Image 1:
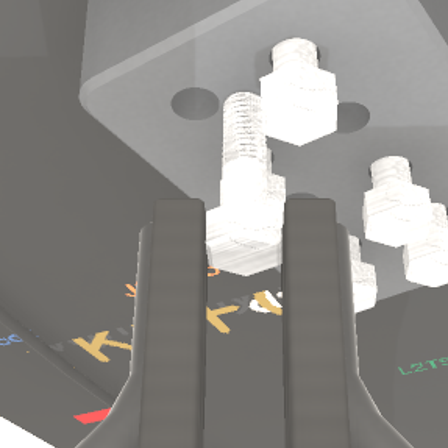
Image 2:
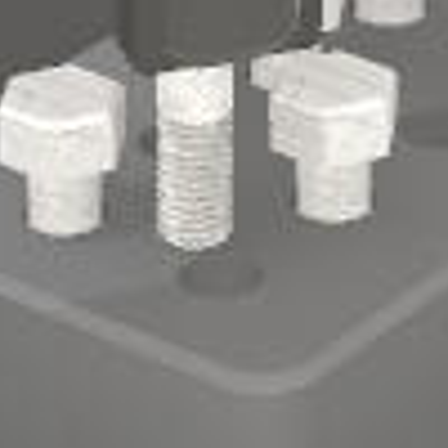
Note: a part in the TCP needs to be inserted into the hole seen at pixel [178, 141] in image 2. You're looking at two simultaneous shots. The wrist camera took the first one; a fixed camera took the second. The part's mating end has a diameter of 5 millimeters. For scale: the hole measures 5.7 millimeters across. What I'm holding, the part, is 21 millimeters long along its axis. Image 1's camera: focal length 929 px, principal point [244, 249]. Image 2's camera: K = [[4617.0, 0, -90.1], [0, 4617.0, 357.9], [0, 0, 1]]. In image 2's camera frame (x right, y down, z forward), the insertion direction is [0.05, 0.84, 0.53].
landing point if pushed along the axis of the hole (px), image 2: [194, 233]
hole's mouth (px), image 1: [346, 118]
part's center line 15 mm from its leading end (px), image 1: [244, 211]
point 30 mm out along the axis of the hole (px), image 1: [372, 343]
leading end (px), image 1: [244, 105]
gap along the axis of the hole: 0.2 mm

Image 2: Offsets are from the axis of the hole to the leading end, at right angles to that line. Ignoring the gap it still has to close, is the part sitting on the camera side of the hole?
Yes
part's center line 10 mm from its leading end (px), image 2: [195, 101]
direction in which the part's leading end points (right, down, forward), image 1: [0.00, -0.84, 0.54]
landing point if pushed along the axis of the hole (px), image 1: [244, 103]
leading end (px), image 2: [194, 230]

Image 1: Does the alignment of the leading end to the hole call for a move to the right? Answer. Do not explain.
yes

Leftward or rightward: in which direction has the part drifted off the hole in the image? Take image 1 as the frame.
Leftward

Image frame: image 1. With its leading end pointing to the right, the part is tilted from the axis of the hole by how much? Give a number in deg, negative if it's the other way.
2

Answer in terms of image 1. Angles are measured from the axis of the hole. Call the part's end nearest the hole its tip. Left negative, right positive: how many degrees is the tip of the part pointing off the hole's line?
2°
